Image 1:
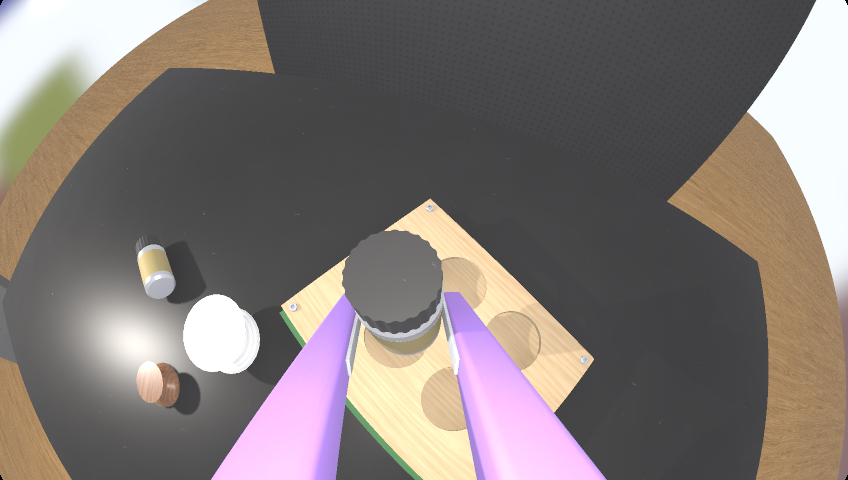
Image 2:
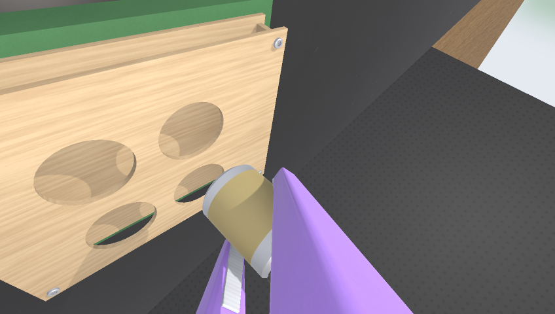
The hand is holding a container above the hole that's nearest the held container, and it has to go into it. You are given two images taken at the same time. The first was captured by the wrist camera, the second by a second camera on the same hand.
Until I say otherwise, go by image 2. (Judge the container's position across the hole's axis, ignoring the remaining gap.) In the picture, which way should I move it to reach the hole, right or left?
right

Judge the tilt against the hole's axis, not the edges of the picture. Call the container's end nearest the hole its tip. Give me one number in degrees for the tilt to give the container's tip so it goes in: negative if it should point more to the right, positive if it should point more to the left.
-5°

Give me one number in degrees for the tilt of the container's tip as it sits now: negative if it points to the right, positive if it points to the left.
+5°

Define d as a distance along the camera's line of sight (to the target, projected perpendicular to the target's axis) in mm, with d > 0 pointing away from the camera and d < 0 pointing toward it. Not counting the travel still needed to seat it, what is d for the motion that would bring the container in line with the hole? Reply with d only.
-1.2
